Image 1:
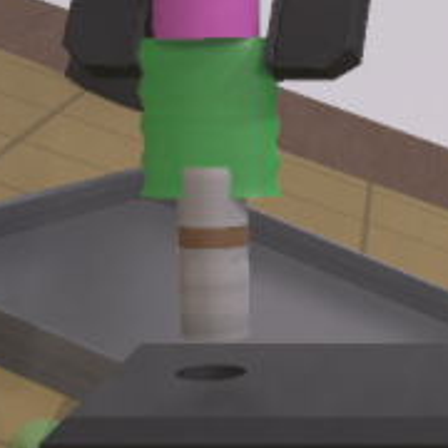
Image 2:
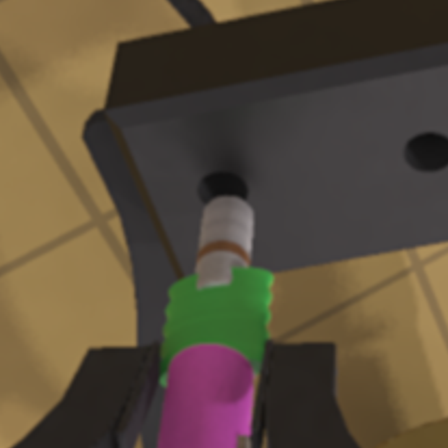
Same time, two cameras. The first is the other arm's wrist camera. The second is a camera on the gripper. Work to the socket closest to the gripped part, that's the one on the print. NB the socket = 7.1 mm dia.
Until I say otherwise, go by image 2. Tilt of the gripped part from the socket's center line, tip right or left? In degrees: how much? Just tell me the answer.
right, 1 degree
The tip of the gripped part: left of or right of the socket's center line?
right
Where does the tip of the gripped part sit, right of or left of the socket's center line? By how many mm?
right, 1 mm
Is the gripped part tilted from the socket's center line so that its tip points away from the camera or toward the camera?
away
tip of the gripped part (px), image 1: (215, 335)
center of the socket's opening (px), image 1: (210, 372)
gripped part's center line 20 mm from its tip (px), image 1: (210, 136)
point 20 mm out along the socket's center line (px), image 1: (204, 176)
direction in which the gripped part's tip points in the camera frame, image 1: [0.00, 0.99, 0.13]
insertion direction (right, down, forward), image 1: [0.00, 0.99, 0.16]
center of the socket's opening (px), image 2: (222, 191)
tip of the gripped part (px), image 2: (228, 214)
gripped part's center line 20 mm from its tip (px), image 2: (217, 317)
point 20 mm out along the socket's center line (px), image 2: (213, 293)
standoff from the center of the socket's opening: 4 mm
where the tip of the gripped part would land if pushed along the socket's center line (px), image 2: (230, 195)
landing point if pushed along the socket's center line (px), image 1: (216, 374)
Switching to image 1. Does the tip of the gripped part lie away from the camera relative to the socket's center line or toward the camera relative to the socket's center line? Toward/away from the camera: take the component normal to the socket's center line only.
toward
